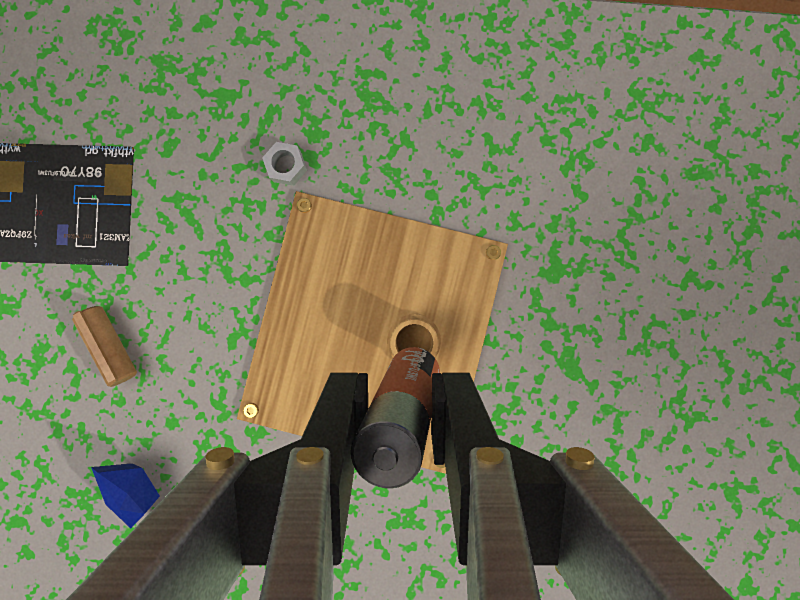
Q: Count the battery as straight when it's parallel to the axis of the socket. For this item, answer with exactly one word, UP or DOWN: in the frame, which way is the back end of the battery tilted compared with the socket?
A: DOWN
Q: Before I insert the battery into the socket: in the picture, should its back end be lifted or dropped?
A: Lifted
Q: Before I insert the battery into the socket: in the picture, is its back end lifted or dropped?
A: Dropped
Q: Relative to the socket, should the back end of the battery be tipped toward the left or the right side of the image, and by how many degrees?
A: Toward the right side, 7 degrees
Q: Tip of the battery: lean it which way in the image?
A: Left
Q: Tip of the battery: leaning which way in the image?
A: Right
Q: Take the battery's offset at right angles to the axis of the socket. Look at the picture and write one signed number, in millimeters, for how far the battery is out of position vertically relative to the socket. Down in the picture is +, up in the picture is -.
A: +4.9 mm
